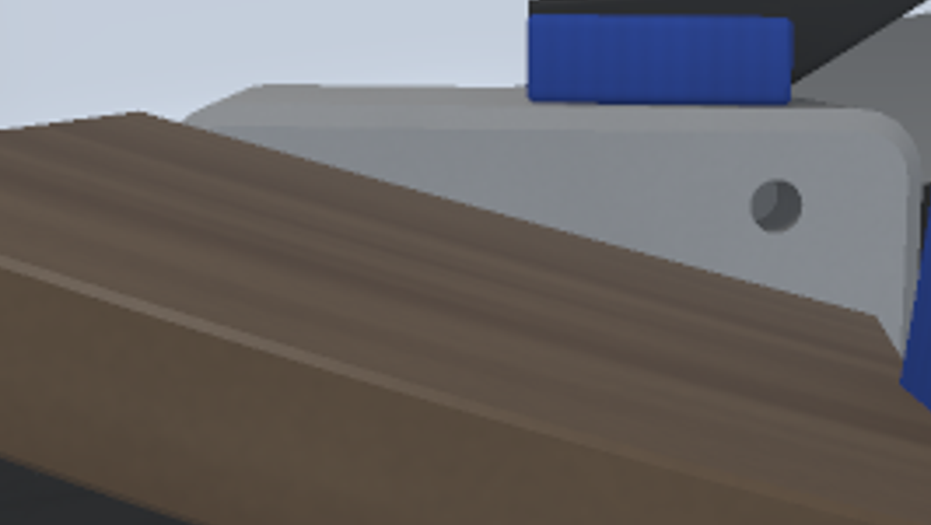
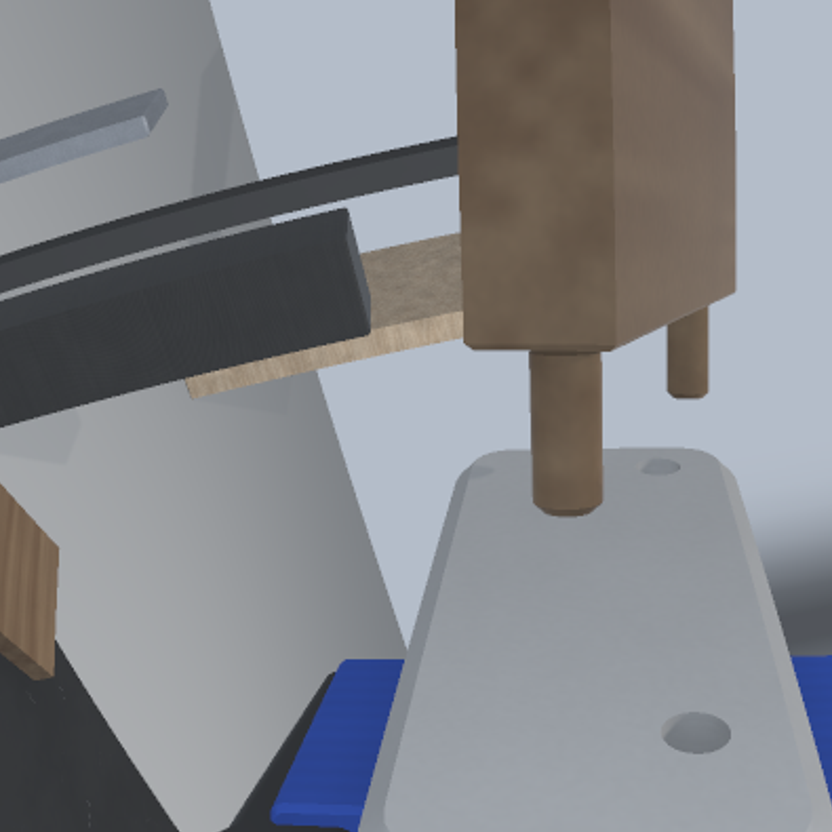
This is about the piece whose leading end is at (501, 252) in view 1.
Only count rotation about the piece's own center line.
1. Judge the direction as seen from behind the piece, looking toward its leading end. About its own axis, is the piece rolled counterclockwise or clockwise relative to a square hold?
Clockwise
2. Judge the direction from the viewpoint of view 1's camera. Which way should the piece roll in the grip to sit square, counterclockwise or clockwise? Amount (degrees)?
Counterclockwise, 14°
